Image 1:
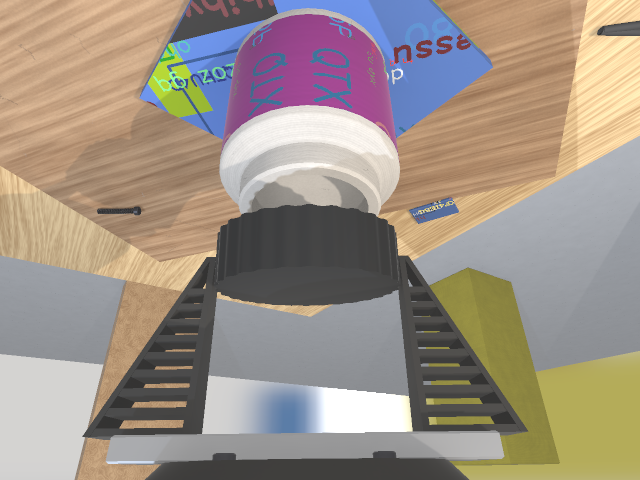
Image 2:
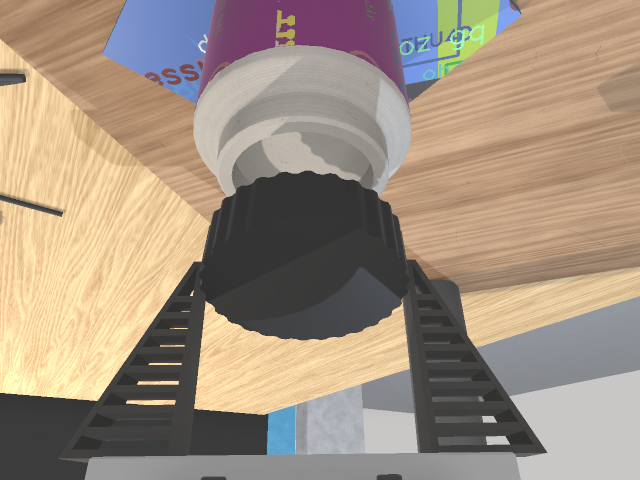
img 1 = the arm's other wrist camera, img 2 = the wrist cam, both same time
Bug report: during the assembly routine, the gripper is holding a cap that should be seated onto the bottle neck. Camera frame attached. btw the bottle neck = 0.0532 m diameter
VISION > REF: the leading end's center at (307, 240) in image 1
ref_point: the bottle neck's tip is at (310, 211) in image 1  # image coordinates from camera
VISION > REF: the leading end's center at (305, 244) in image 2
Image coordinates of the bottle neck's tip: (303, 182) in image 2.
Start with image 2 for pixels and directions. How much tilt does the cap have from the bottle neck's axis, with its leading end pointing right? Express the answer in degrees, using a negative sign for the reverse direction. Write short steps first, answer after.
Leading end at (305, 244)
10 mm back along its center line: (305, 270)
If it were straight, that would be at (305, 273)
The difference has a component of 0.4 px left
At about 3.4 px/mm, that's 0.4 / 3.4 = 0.1 mm
Its rear end leans asin(0.1 / 10) = 1° that way, so its leading end points right
Answer: 1

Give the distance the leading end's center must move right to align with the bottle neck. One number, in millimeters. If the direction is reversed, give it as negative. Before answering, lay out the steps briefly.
Leading end at (305, 244), bottle neck at (303, 182)
Gap along the axis ≈ 17.2 mm
Pushed straight on, it lands at (305, 198)
Its miss has a component of 2.8 px right
Scale that way ≈ 3.14 px/mm
Offset = 2.8 / 3.14 = 0.9 mm
Answer: -0.9

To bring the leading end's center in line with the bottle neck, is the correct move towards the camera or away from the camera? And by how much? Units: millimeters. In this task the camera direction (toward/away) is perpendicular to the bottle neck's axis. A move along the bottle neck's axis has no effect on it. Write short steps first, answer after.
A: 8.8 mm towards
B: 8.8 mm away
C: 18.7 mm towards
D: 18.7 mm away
Image 2: leading end at (305, 244), bottle neck at (303, 182)
Image 1: leading end at (307, 240), bottle neck at (310, 211)
Let g be the gap along the axis, d the offset away from image 2's camera, and s the offset to the right in image 2
s ≈ 0.9 mm
In image 2 it looks 19.0 mm out along the axis: 0.79 g + 0.61 d = 19.0
In image 1 it looks 9.4 mm out along the axis: 0.83 g - 0.56 d - 0.01 s = 9.4
Solving: g = 17.3 mm, d = 8.8 mm
Answer: A

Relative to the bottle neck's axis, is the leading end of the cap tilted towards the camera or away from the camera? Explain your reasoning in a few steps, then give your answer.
If it were straight, the cap would be seen about 60° from end-on
It's seen about 50° from end-on
Its rear end leans 60 - 50 = 10° towards the camera, so its leading end points away from the camera
Answer: away
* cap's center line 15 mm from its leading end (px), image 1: (308, 284)
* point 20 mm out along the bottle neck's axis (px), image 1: (310, 259)
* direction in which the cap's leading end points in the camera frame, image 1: [-0.02, -0.95, 0.33]
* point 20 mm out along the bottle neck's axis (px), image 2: (302, 237)
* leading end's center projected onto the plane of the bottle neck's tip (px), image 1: (307, 198)
